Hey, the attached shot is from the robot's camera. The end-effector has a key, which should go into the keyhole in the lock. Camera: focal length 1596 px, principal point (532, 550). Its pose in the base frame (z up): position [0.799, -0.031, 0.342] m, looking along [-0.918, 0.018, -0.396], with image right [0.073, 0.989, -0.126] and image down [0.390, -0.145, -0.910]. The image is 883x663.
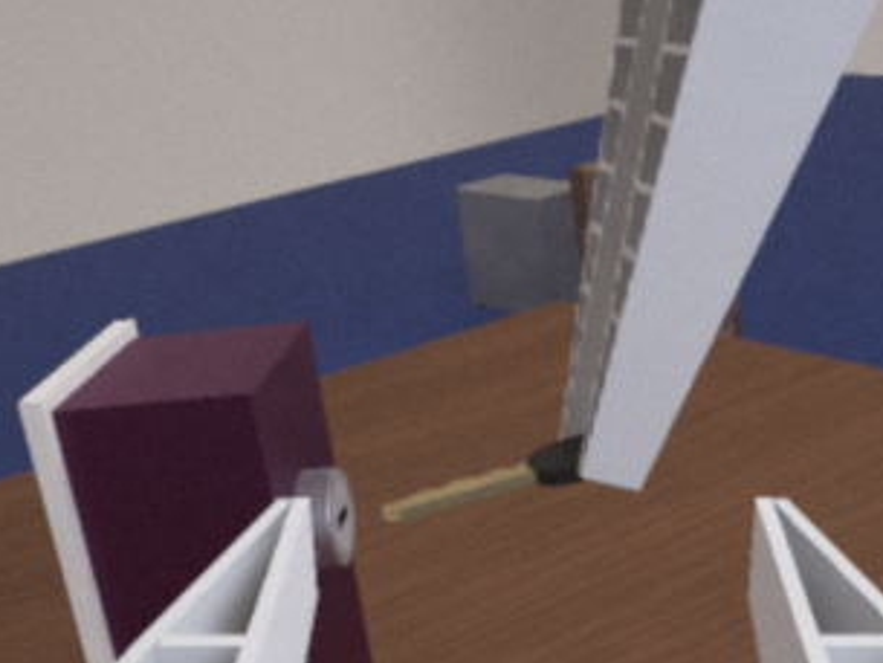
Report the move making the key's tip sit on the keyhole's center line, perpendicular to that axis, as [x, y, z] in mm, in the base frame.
[-0.1, 0.0, 0.0]
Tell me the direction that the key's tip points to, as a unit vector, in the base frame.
[0.09, -0.99, -0.11]
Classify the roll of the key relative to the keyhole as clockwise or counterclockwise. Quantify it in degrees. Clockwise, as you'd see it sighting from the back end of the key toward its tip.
Can't tell exactly from this view: somewhere between 23° clockwise and 11° counterclockwise. I'd look again from closer, or from another side.
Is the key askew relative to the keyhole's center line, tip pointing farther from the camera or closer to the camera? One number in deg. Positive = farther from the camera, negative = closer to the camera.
-11
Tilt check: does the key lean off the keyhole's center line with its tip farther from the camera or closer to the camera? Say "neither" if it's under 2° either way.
Closer
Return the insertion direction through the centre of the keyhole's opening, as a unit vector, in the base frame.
[-0.17, -0.99, 0.00]
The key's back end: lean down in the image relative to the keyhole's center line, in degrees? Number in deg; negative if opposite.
-11
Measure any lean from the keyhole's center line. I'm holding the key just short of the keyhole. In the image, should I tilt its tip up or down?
Up
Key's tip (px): (383, 513)
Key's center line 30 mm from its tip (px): (534, 470)
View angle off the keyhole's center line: 75°
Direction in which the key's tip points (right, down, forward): [-0.96, 0.28, -0.05]
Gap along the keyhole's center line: 8.2 mm
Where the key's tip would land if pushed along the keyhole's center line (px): (342, 516)
